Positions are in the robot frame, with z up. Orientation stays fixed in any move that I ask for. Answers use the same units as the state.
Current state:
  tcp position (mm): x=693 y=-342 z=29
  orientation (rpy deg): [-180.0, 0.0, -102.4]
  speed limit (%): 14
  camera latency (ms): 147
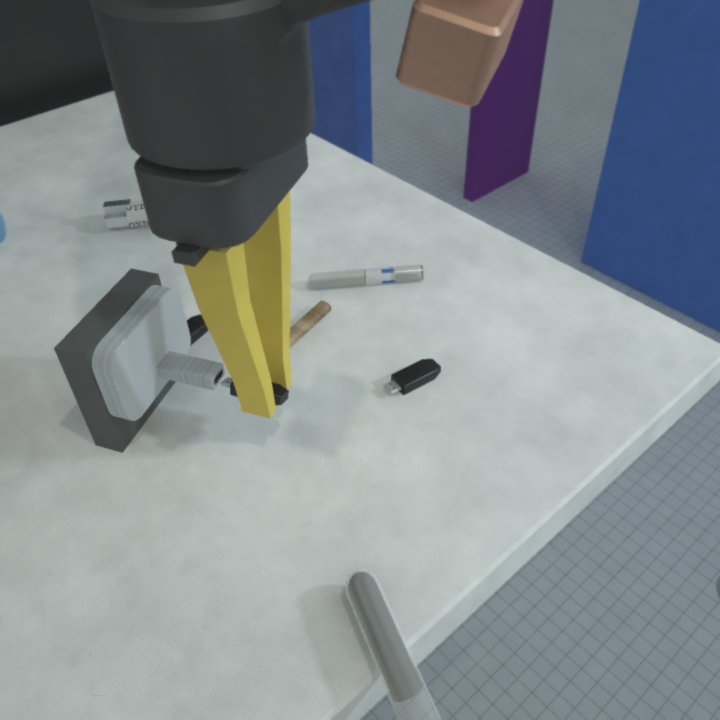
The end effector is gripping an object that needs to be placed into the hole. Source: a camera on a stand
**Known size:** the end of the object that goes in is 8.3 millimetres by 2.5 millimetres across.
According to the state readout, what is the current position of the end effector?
x=693 y=-342 z=29
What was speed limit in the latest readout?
14%
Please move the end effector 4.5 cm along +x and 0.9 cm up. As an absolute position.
x=738 y=-342 z=38
